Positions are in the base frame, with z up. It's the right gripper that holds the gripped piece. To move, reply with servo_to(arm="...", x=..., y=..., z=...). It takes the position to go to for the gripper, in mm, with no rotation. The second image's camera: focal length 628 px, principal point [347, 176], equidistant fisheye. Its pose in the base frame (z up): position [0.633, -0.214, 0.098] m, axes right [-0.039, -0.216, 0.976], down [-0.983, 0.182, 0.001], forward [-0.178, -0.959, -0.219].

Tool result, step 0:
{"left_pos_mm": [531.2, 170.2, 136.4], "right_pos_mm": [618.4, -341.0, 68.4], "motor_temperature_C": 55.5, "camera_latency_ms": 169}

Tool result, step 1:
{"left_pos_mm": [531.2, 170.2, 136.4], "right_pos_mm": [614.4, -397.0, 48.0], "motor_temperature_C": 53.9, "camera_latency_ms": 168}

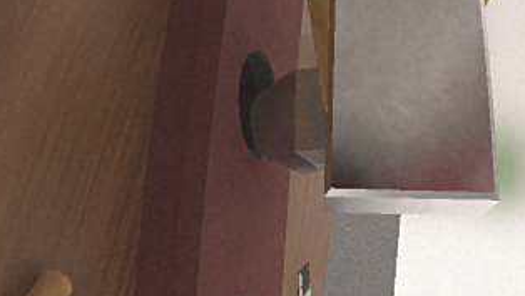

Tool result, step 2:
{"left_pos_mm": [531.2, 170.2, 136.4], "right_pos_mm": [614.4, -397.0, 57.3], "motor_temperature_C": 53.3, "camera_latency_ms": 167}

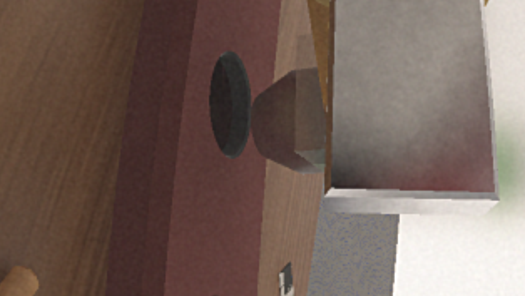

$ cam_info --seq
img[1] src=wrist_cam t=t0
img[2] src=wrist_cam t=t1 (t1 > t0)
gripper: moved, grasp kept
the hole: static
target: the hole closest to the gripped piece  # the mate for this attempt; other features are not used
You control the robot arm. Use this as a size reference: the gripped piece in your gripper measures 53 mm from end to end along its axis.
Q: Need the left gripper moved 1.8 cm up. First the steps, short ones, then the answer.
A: Now at [531.2, 170.2, 136.4]
Move by [0.0, 0.0, 18.0]
x: 531.2 + 0.0 = 531.2
y: 170.2 + 0.0 = 170.2
z: 136.4 + 18.0 = 154.4
Answer: servo_to(arm="left", x=531.2, y=170.2, z=154.4)
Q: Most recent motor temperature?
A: 53.3 C
